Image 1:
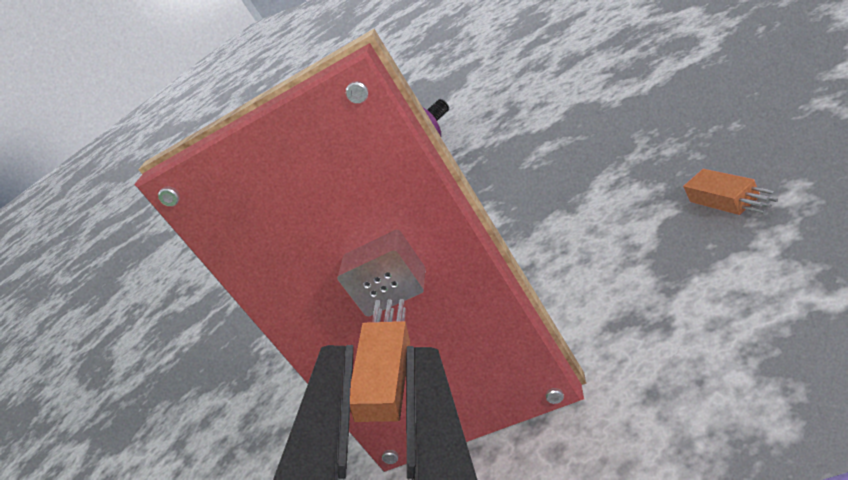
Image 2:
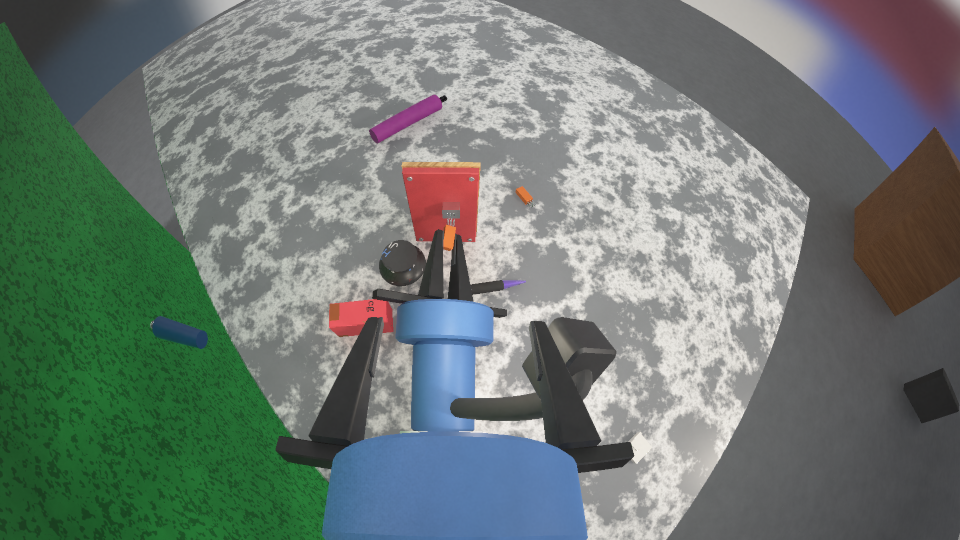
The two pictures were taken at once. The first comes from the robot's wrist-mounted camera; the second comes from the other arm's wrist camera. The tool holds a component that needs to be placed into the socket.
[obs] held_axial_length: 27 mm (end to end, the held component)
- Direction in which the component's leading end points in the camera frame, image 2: [0.11, -0.93, 0.34]

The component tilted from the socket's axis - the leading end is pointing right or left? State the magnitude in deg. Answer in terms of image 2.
Right, 5.8°

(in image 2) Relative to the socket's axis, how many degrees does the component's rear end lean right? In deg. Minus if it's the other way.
-5.8

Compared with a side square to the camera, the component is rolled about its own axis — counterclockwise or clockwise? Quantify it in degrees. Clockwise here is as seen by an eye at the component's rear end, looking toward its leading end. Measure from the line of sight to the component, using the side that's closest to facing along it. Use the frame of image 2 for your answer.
Hard to tell from this view: somewhere between 24.0° clockwise and 30.0° counterclockwise. I'd look again from closer, or from another side.

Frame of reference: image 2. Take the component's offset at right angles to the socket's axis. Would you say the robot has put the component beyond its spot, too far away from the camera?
Yes
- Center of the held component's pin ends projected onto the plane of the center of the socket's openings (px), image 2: (451, 217)

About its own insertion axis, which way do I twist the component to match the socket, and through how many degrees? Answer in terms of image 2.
Counterclockwise, through 22.7 degrees.

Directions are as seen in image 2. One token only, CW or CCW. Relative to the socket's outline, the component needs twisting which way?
CCW

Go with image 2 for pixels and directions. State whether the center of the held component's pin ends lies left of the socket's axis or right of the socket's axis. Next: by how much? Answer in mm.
Right, 0.4 mm
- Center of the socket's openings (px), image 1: (380, 284)

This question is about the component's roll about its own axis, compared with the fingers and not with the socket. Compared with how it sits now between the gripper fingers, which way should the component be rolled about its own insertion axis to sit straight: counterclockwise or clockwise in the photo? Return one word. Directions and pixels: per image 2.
clockwise

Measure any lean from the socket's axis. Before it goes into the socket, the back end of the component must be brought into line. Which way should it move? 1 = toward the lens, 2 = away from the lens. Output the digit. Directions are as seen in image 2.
1

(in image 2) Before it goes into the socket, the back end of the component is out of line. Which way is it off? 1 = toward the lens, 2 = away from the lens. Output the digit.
2
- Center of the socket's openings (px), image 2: (451, 214)
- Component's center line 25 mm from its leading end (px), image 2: (446, 246)
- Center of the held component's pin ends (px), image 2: (451, 219)
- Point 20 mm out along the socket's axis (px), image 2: (450, 234)
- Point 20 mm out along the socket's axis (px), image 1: (369, 347)
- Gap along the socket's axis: 2.2 mm
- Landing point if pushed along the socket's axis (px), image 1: (391, 299)
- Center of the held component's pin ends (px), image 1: (390, 305)

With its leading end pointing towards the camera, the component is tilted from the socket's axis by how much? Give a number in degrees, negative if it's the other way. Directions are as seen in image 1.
9.5

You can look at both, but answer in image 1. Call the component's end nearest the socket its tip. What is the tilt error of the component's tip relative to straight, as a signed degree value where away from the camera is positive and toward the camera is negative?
-9.5°
